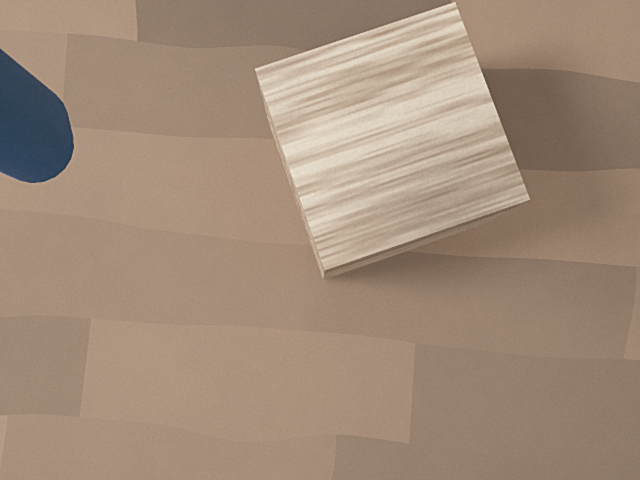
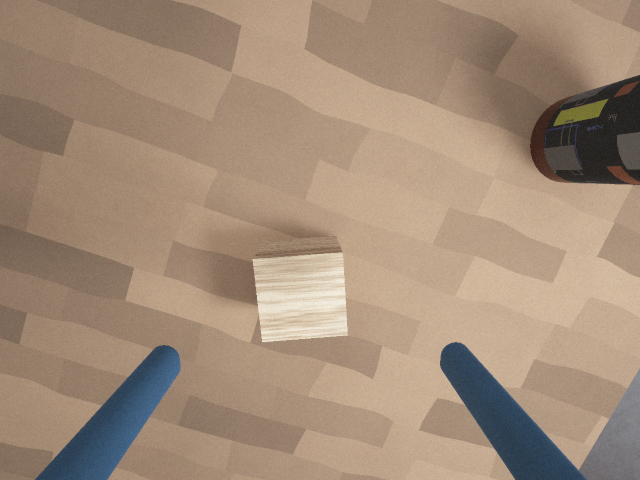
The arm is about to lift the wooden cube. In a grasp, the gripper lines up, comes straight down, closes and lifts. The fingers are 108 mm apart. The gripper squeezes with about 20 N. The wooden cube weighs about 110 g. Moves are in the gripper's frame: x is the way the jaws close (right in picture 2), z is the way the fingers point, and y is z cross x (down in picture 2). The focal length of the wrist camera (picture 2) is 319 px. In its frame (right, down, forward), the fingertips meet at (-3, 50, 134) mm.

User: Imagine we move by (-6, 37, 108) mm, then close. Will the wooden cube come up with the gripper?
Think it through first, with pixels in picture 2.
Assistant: Open fingertips: (233, 324) and (372, 323)
Their height above the table: 22 mm
Way in: clear.
The fingers overlap it by 35 mm from their tips.
They meet a corner or a slope.
That's too steep for friction to hold.
Answer: No

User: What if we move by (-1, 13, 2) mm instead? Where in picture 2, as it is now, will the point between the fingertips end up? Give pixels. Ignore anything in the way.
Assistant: (310, 382)

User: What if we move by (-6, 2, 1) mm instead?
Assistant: (297, 360)

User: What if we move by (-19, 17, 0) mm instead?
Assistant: (267, 394)

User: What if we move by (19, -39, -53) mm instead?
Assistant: (390, 333)
